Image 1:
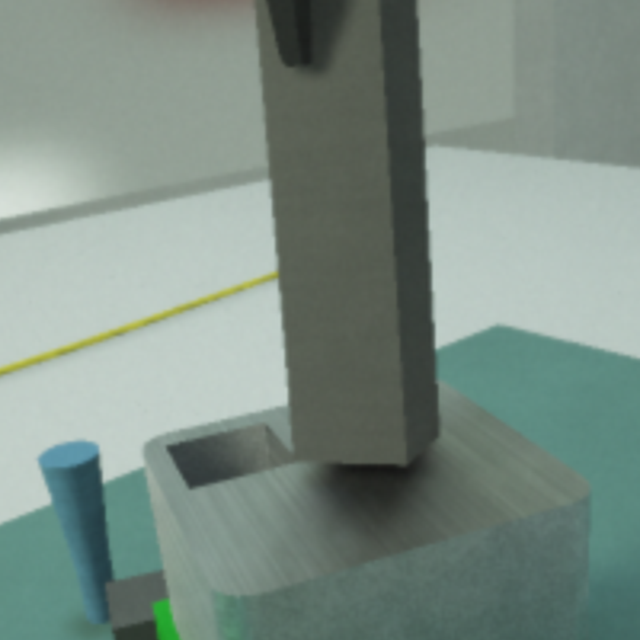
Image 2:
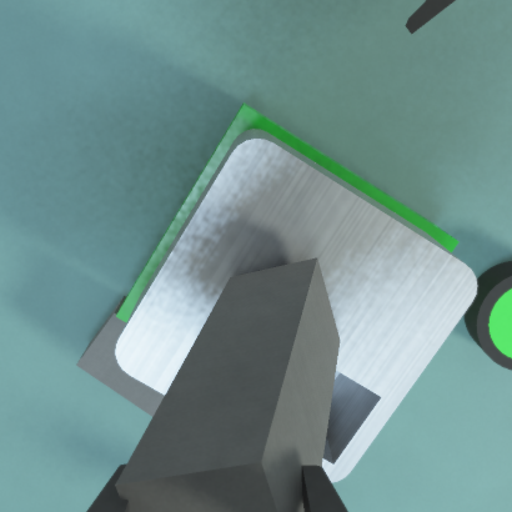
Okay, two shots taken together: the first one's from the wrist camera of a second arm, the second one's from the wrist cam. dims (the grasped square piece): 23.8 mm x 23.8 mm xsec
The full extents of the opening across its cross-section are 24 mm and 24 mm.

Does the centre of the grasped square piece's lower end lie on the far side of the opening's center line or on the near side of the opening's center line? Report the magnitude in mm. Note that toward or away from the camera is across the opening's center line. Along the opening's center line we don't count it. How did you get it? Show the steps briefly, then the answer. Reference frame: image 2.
Image 2: tip at (285, 308), opening at (321, 410)
Image 1: tip at (369, 448), opening at (229, 453)
Let g be the gap along the axis, d the offset away from image 2's camera, and s the offset to the right in image 2
s ≈ -3.6 mm
In image 2 it looks -27.8 mm out along the axis: 0.41 g + 0.91 d + 0.02 s = -27.8
In image 1 it looks -3.2 mm out along the axis: 0.9 g + 0.23 d - 0.36 s = -3.2
Solving: g = 3.2 mm, d = -31.9 mm
Answer: Near side, 31.9 mm

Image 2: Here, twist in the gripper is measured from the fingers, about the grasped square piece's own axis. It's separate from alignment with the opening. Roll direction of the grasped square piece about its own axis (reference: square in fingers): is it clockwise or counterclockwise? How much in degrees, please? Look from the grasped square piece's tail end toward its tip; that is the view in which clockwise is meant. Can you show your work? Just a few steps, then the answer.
Across its tip, its midline runs from (242, 317) to (329, 299)
Square in the fingers, that would run from (241, 305) to (330, 312)
So it's rolled about 17° counterclockwise
Answer: Counterclockwise, 17°

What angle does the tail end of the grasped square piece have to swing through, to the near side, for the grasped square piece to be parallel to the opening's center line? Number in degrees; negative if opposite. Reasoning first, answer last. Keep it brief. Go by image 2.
Tip at (285, 308)
50 mm back along its center line: (254, 401)
If it were straight, that would be at (298, 376)
The difference has a component of 16.9 px to the far side
At about 4.6 px/mm, that's 16.9 / 4.6 = 3.7 mm
Its tail end leans asin(3.7 / 50) = 4° that way, so its tip points to the near side
Answer: 4

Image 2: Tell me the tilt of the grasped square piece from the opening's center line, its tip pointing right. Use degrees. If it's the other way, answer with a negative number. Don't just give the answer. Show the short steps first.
Tip at (285, 308)
50 mm back along its center line: (254, 401)
If it were straight, that would be at (298, 376)
The difference has a component of 48.2 px left
At about 4.9 px/mm, that's 48.2 / 4.9 = 9.8 mm
Its tail end leans asin(9.8 / 50) = 11° that way, so its tip points right
Answer: 11
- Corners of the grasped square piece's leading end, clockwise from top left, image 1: (293, 461), (336, 434), (440, 435), (406, 465)
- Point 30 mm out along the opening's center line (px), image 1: (210, 323)
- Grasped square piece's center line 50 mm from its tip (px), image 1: (352, 201)
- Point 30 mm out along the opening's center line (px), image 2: (333, 460)
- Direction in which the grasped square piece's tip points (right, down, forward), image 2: [0.18, -0.35, 0.92]
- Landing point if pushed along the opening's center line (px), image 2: (284, 305)
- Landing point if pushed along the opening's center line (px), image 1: (370, 462)
